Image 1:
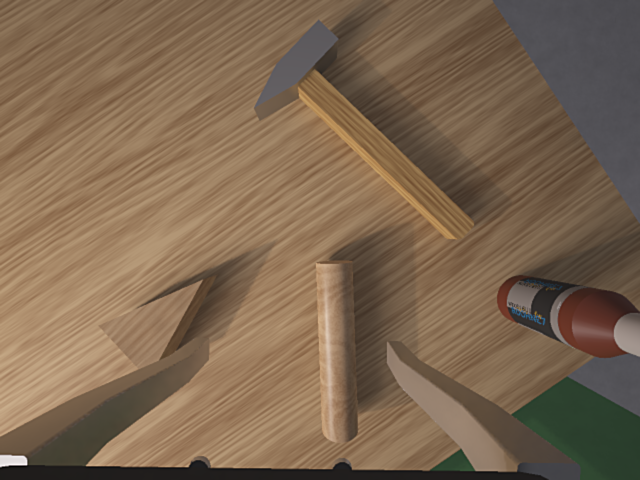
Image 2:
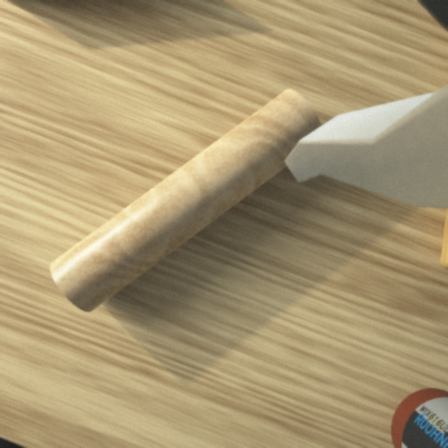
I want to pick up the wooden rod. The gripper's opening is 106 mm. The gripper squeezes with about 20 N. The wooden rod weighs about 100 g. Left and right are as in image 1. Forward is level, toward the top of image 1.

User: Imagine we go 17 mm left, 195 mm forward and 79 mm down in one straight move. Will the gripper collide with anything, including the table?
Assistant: No
